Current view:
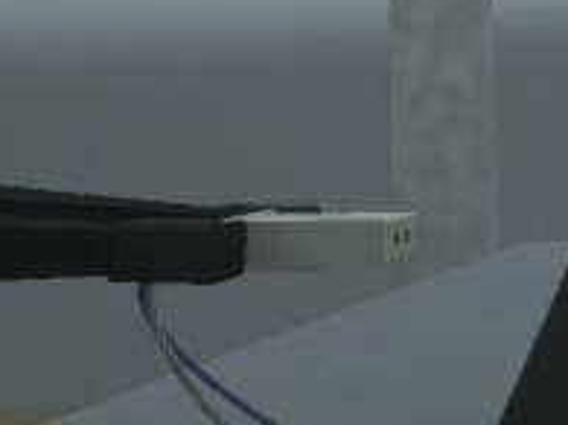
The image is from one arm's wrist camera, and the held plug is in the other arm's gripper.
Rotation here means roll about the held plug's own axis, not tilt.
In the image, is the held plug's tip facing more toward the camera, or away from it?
Toward

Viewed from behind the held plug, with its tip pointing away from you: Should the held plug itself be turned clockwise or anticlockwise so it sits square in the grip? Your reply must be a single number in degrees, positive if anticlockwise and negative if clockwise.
0
